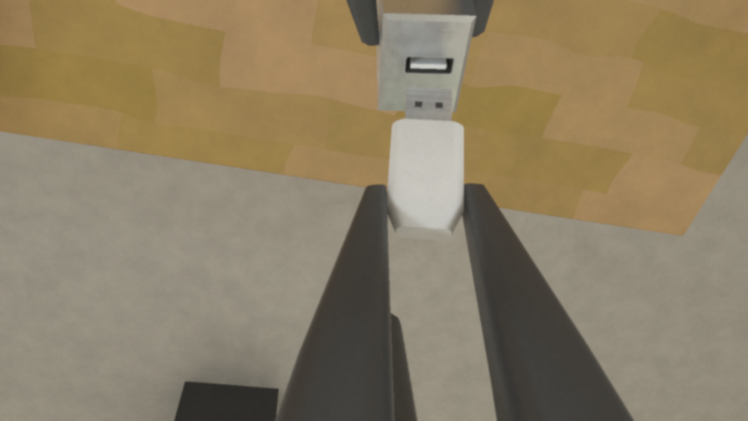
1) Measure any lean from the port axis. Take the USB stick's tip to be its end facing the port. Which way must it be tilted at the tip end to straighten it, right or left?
left
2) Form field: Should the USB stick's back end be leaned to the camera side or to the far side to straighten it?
The back end should be leaned 11° to the camera side.
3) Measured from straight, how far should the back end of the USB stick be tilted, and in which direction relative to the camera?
11°, toward the camera
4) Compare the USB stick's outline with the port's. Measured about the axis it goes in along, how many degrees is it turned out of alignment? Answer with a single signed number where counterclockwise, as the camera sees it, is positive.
+3 degrees
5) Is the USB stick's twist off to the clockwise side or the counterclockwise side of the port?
counterclockwise
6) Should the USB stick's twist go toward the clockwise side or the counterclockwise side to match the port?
clockwise
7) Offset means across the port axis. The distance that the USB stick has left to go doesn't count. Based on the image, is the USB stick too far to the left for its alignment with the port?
Yes
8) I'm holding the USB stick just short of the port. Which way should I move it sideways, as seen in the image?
Right.
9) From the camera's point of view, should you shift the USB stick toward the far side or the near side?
The near side
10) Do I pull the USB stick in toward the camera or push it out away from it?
Pull it in toward the camera, 4 mm.
